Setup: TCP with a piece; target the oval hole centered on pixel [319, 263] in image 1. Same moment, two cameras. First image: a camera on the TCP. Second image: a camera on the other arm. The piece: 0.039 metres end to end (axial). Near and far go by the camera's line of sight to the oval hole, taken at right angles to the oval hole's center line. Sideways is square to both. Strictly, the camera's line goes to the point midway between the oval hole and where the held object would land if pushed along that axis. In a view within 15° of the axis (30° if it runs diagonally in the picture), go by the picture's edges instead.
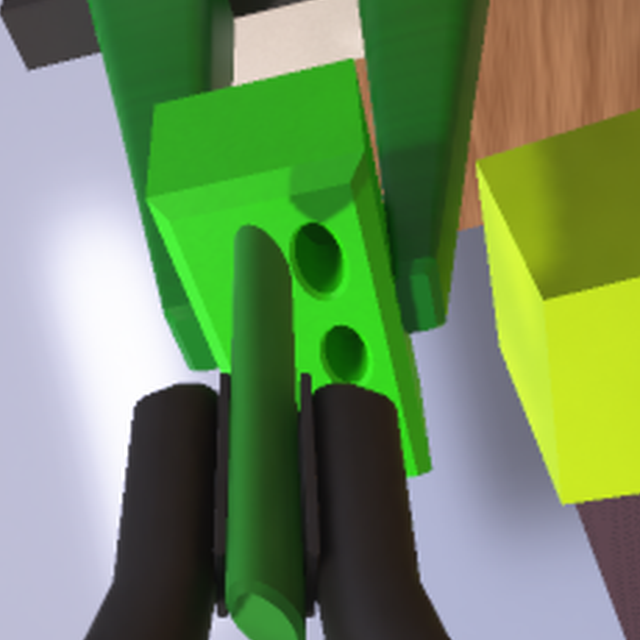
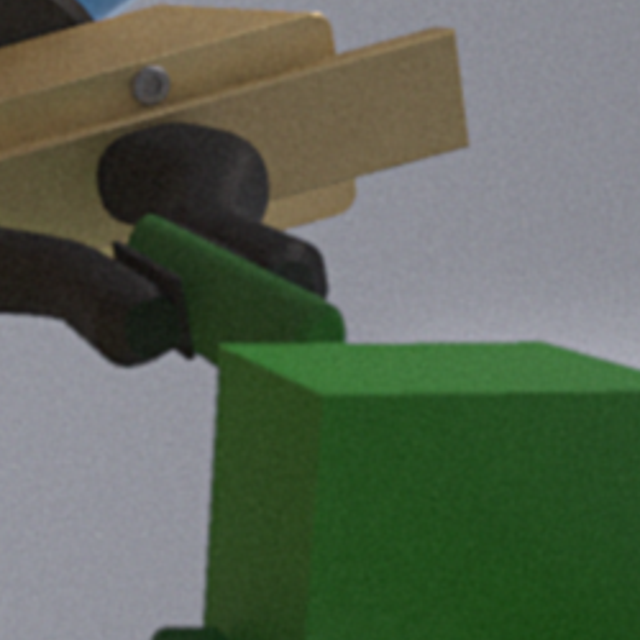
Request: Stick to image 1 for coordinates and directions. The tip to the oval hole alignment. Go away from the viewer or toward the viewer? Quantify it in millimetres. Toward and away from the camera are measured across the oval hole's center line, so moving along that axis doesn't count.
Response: away, 6.4 mm
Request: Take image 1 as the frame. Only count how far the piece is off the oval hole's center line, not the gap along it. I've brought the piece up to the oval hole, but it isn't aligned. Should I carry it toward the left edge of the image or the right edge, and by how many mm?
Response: The right edge, 5.4 mm
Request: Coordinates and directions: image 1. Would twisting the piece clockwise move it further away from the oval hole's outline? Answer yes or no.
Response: No
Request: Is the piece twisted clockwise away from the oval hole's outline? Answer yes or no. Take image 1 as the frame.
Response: No
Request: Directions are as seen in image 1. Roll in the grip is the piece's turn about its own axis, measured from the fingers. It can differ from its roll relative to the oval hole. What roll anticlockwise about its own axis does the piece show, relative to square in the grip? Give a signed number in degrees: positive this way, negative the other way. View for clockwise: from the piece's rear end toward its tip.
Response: 22.0
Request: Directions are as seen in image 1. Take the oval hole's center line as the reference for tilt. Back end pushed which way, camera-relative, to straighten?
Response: Away from the camera.
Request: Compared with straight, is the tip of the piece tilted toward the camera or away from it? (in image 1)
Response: The tip is tilted 4.9° away from the camera.
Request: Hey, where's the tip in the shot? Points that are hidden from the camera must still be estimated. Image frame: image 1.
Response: [263, 261]
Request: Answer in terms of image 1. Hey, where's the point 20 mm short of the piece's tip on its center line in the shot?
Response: [265, 417]
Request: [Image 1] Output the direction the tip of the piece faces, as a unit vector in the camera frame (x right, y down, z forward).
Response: [0.00, -0.73, 0.68]
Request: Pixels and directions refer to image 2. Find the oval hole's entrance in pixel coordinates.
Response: [294, 492]
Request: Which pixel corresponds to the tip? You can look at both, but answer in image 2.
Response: [318, 368]
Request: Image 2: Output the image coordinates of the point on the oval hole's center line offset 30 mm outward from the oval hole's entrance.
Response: [153, 398]
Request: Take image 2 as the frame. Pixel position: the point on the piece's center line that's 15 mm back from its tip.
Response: [236, 318]
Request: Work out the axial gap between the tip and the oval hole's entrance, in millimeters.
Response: 6.6 mm
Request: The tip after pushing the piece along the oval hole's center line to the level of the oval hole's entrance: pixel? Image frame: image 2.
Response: [361, 387]
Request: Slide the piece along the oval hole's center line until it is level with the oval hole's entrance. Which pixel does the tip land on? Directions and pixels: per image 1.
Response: [262, 214]
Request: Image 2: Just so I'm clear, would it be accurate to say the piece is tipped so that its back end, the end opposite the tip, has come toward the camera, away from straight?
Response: Yes
